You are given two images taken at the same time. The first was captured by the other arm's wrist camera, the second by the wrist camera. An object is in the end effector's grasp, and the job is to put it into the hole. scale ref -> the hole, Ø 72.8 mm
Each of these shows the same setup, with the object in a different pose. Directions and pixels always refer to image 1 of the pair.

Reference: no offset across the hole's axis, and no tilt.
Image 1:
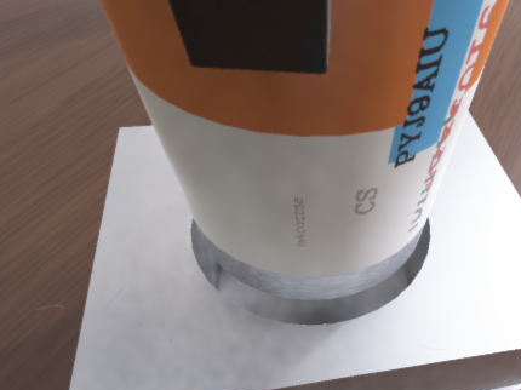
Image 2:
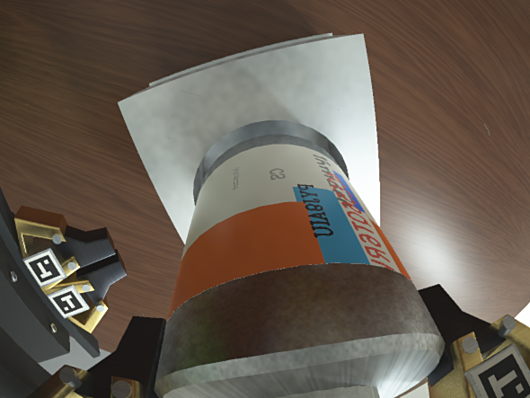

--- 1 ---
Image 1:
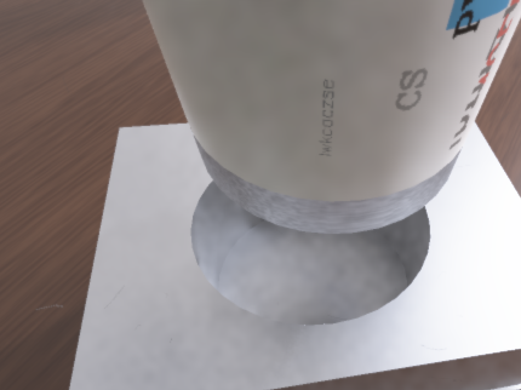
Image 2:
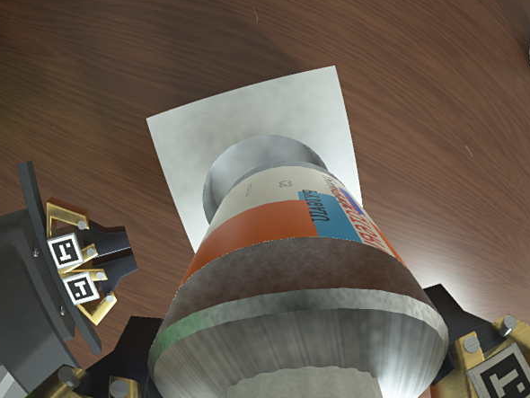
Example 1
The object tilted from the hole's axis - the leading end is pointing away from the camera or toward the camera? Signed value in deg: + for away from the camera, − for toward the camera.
5
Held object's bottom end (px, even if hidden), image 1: x=329, y=134
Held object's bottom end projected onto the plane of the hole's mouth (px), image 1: x=327, y=202
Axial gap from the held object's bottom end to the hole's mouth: 25 mm
